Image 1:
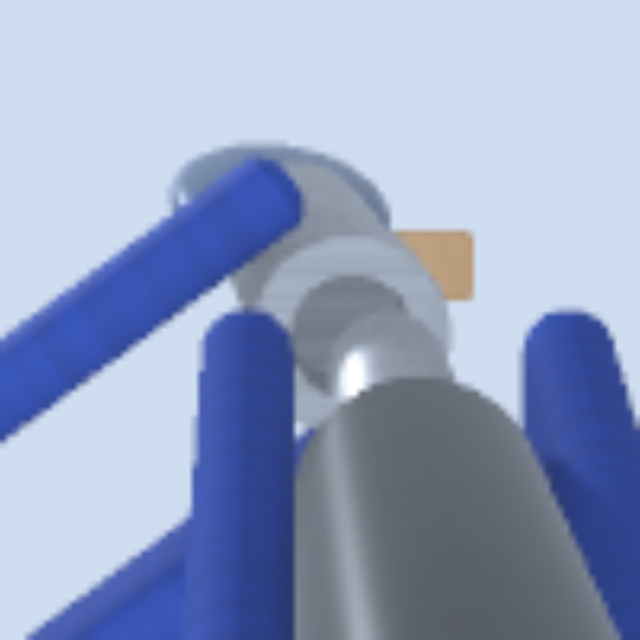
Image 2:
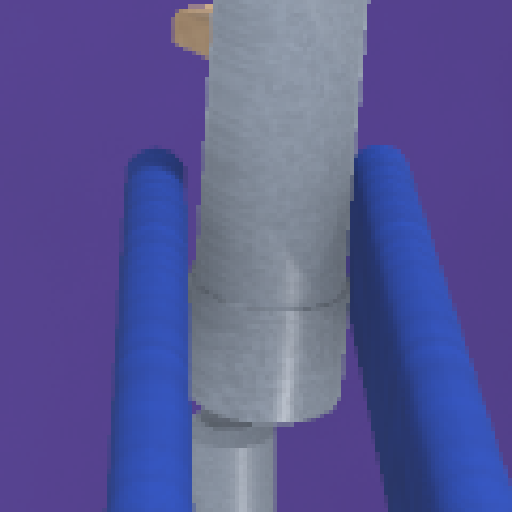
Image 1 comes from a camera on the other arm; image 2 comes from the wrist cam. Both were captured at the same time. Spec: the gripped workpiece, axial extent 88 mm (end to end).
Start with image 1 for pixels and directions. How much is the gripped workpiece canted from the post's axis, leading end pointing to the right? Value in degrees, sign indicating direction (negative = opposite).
5

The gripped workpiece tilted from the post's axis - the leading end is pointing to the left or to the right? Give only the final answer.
right

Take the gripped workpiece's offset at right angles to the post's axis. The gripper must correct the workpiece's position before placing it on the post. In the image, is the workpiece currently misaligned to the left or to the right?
To the left

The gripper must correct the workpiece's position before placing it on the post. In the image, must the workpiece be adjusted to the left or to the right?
To the right

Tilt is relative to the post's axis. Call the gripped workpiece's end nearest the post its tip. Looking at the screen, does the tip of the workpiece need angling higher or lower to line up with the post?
Higher

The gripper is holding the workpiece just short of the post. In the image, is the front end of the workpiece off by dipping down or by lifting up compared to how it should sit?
down

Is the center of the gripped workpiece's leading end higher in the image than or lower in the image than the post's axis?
higher

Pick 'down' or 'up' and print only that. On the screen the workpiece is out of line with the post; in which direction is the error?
up

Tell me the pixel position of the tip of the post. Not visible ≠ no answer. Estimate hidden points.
(388, 367)

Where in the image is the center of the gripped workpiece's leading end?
(351, 337)

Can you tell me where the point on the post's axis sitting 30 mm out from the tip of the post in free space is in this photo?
(374, 306)

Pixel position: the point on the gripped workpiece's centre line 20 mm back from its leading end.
(324, 287)

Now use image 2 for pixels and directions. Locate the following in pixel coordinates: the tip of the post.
(229, 415)

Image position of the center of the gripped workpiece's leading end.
(261, 388)

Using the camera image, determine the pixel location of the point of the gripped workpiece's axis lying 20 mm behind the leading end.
(277, 171)

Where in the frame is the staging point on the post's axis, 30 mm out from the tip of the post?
(225, 85)

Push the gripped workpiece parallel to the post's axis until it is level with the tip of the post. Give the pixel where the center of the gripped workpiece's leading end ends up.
(261, 419)

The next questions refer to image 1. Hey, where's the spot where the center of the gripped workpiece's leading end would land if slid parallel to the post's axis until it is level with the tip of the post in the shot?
(352, 343)

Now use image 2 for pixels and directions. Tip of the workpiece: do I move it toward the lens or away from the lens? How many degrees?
Toward the lens, 2°

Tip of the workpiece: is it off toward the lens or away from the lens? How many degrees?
Away from the lens, 2°
